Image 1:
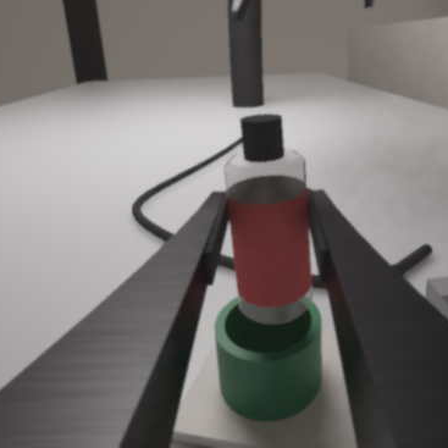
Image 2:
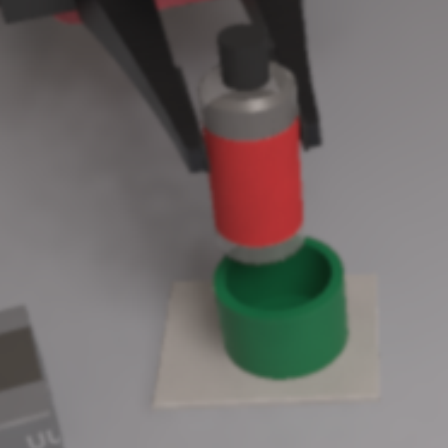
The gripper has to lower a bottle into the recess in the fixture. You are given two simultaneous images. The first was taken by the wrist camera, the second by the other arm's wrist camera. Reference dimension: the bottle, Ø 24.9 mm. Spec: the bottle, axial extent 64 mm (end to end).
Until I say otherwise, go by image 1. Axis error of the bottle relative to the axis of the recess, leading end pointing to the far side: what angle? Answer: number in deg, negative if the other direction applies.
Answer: 0

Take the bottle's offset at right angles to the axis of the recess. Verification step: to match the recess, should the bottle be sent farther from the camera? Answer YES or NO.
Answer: YES

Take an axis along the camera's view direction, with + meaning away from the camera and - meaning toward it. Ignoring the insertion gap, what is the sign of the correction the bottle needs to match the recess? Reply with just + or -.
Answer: +

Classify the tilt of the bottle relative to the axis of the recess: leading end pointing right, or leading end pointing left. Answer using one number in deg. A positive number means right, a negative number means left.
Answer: 2

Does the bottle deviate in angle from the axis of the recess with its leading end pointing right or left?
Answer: right

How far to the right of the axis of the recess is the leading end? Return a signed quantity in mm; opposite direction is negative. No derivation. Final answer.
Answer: 3.0

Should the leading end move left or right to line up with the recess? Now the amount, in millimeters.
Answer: left, 3.0 mm
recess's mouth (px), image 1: x=268, y=319
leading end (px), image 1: x=276, y=302
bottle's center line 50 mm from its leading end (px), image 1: x=264, y=162
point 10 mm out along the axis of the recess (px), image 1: x=267, y=295
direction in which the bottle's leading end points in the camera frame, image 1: [0.06, 0.96, 0.27]
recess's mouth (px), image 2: x=278, y=274
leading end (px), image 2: x=261, y=240
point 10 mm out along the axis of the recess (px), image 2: x=275, y=247
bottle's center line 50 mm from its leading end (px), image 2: x=246, y=85
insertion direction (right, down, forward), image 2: [0.03, 0.71, 0.70]
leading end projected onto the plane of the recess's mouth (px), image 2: x=264, y=267
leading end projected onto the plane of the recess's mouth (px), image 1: x=277, y=327
